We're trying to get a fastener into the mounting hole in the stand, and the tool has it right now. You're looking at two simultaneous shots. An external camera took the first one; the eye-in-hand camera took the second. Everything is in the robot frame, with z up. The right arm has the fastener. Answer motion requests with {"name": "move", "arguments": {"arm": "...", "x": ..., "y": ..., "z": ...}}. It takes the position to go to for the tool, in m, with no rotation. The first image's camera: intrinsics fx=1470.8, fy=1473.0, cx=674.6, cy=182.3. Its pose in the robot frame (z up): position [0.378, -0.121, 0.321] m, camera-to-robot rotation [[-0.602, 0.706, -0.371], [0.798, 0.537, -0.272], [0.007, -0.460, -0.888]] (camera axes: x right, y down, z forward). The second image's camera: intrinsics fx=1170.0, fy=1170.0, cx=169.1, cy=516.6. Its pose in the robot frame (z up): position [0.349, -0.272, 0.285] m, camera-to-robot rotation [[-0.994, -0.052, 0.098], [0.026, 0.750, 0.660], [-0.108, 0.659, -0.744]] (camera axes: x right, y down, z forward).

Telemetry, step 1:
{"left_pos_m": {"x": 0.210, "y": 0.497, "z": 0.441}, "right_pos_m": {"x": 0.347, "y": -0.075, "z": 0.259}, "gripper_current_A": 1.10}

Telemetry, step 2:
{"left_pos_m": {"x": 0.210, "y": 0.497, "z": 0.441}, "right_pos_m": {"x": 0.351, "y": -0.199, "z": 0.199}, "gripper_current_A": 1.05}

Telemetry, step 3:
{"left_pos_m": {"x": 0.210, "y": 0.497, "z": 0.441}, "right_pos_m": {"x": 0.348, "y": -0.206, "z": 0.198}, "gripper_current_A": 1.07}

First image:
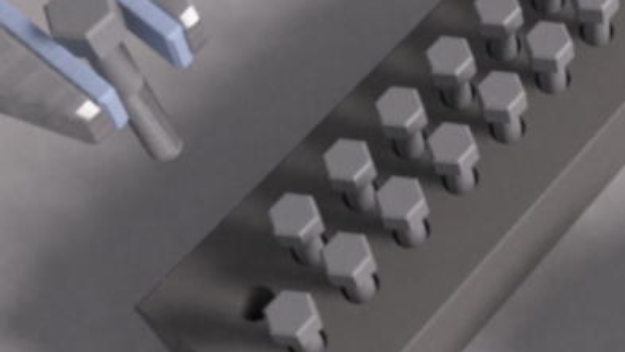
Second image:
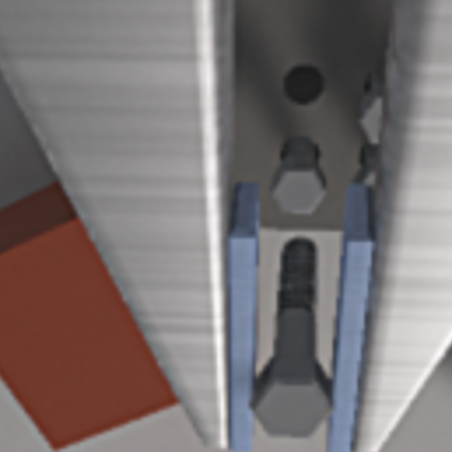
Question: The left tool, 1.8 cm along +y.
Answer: {"name": "move", "arguments": {"arm": "left", "x": 0.210, "y": 0.515, "z": 0.441}}

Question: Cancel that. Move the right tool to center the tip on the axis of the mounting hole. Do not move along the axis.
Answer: {"name": "move", "arguments": {"arm": "right", "x": 0.349, "y": -0.206, "z": 0.198}}
